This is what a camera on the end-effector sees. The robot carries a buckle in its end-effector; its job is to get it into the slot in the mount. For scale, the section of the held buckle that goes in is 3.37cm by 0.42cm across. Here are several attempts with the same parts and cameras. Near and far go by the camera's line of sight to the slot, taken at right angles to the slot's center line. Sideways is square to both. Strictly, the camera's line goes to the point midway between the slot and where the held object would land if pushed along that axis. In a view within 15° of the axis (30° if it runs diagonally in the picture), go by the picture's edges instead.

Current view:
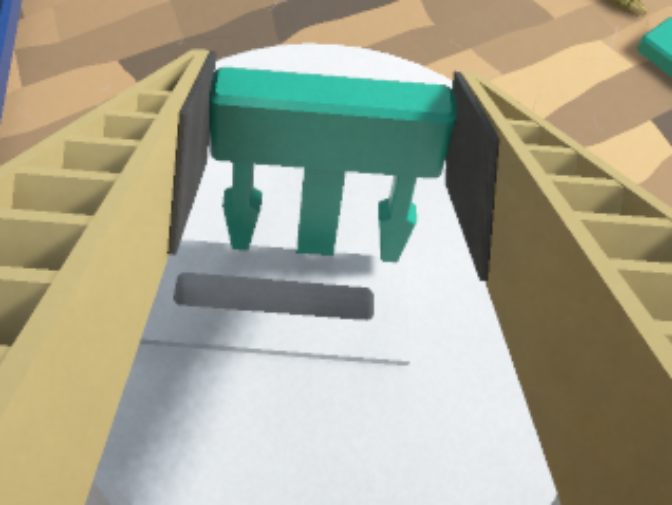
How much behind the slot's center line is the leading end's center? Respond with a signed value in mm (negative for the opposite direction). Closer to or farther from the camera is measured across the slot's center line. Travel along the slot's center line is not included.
7.8
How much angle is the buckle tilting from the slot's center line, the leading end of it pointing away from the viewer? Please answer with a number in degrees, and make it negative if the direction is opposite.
0.0
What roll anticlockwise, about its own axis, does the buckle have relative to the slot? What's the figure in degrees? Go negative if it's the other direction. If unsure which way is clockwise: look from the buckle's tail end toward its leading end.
0.0
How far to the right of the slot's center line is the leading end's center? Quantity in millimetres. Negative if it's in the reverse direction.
6.4
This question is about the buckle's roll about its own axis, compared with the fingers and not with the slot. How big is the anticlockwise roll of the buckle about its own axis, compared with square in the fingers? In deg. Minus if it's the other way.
0.0

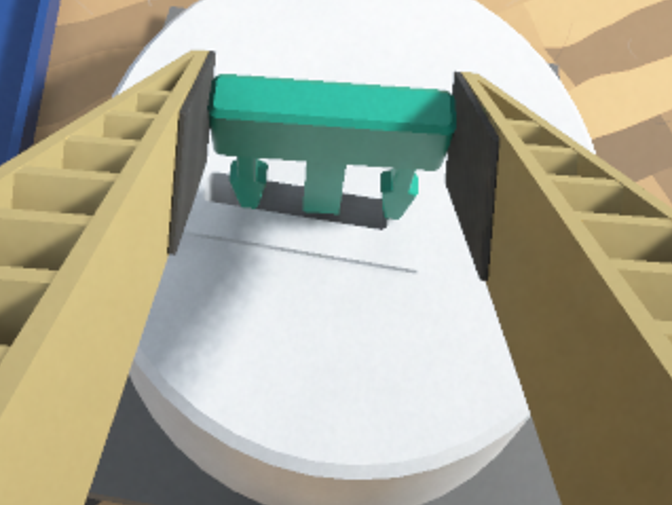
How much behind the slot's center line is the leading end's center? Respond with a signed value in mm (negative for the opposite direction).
-0.3
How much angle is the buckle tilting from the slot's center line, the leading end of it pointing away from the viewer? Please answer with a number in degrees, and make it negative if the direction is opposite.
4.5
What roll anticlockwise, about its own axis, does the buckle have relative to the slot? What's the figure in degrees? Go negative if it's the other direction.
4.9
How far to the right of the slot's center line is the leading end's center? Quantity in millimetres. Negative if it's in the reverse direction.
4.7
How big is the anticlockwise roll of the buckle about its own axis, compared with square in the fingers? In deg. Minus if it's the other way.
0.1

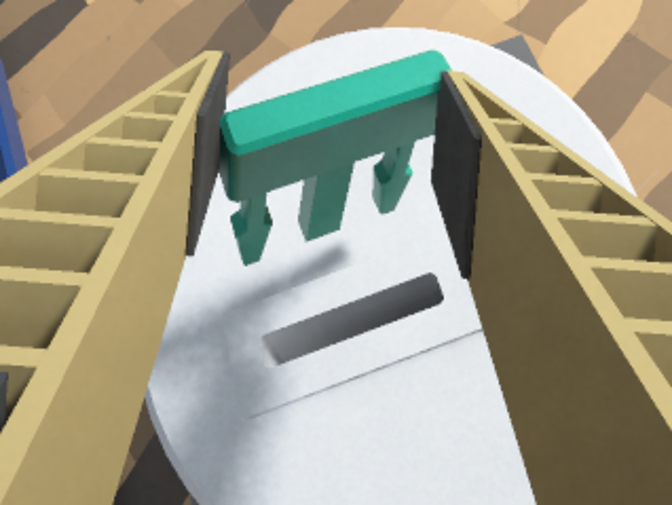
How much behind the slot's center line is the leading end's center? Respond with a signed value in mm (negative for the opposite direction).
11.8
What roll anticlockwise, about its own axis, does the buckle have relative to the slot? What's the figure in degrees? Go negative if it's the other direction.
7.0
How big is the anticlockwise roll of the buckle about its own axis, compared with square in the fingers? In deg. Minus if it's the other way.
25.2

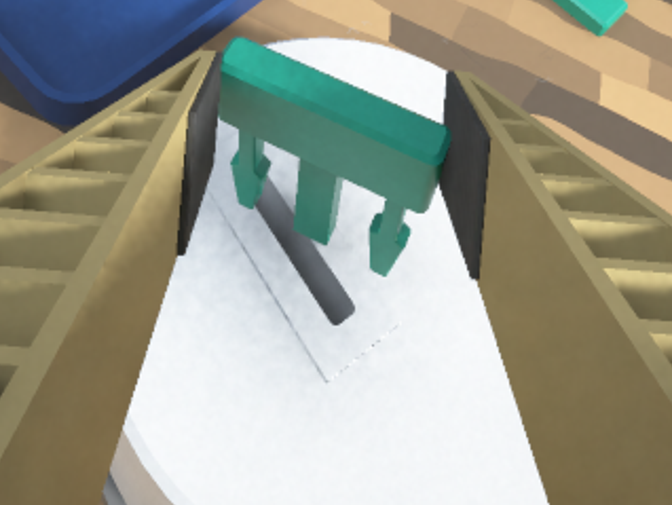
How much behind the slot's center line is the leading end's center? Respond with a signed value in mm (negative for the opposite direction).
-2.2
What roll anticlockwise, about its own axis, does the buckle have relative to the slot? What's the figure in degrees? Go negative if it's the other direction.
28.0
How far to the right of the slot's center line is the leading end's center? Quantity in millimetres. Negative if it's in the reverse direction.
3.4
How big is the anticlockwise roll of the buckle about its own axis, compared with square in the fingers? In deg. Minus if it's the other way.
-22.1

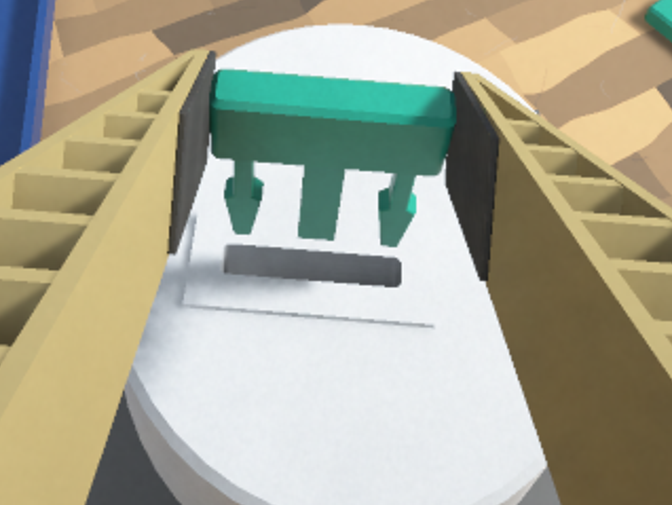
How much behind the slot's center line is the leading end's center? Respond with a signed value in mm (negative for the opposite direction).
0.0
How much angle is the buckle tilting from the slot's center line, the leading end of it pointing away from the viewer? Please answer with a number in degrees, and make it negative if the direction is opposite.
0.0
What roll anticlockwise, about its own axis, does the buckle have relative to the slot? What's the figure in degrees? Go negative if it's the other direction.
0.0
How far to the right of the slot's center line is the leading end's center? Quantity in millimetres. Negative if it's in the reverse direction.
0.0
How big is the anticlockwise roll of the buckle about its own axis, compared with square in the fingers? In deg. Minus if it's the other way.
0.0

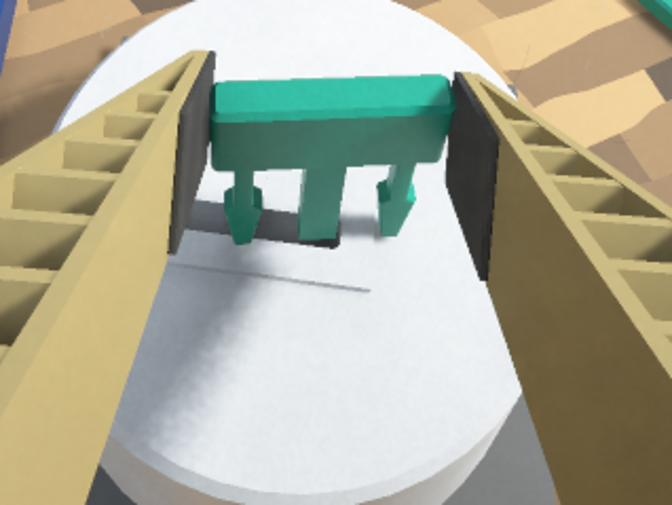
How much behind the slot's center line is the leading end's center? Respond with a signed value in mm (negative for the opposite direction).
-0.6
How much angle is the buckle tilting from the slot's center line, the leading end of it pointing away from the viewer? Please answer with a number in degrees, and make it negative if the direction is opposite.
0.0
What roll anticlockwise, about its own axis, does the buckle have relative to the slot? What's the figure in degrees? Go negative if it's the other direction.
10.6
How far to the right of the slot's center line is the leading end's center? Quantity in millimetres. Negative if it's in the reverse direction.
13.0
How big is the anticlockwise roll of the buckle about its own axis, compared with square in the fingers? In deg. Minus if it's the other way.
7.7

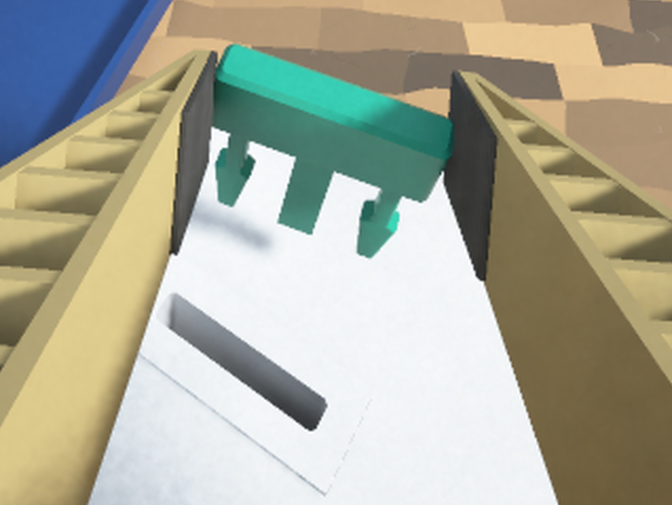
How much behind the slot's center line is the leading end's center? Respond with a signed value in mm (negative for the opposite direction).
18.2
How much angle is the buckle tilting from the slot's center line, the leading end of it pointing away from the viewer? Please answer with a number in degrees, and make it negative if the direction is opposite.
1.2
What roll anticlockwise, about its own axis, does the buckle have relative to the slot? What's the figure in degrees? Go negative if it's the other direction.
14.1
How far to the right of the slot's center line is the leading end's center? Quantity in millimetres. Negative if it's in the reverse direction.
6.7
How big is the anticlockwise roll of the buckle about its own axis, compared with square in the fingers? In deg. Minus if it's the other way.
-13.3

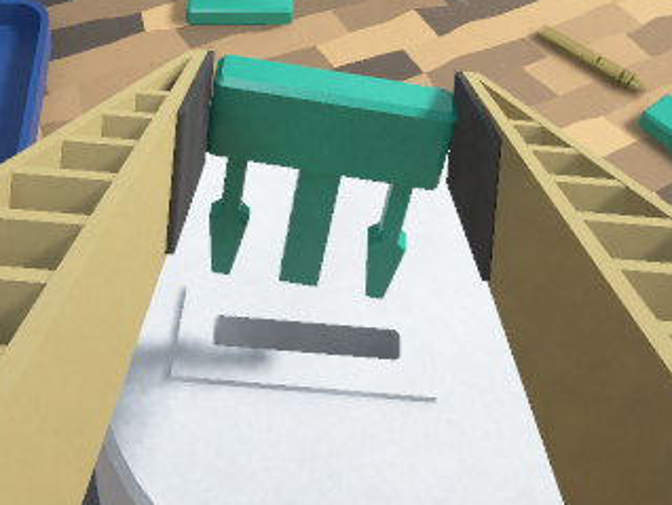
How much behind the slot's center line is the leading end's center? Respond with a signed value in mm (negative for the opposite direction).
-1.5
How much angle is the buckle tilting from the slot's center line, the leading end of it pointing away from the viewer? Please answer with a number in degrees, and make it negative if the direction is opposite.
-2.8
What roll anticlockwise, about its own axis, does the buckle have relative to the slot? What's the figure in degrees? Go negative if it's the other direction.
-1.5
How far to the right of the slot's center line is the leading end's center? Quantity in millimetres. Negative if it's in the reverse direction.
-2.5
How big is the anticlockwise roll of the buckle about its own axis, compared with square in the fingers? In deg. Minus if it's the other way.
-1.4
